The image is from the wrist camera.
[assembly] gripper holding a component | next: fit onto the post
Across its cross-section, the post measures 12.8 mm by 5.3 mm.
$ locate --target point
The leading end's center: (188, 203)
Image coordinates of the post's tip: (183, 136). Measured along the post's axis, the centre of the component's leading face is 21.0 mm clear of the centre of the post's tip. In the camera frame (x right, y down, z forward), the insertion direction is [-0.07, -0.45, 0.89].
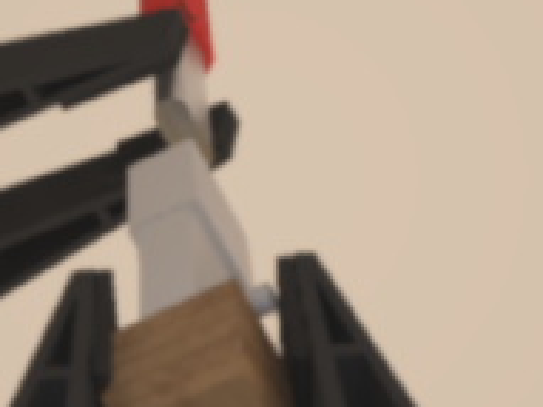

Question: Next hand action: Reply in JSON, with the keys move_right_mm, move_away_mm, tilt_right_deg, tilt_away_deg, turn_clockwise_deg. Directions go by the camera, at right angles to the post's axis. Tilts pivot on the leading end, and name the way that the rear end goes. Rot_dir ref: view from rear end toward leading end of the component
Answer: {"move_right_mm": 0.1, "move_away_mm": -0.1, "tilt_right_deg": 0, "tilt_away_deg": 0, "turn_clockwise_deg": 0}
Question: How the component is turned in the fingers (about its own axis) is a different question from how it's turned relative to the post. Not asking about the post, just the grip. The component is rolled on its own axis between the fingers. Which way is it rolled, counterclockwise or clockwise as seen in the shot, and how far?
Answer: Counterclockwise, 22.8°
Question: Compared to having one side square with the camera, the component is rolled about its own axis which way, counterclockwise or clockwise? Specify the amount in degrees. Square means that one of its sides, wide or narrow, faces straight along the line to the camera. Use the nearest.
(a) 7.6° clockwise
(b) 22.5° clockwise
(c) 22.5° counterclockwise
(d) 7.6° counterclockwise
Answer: c
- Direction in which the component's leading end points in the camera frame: [-0.08, -0.45, 0.89]
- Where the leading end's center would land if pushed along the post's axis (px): (183, 136)
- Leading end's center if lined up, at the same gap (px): (188, 203)
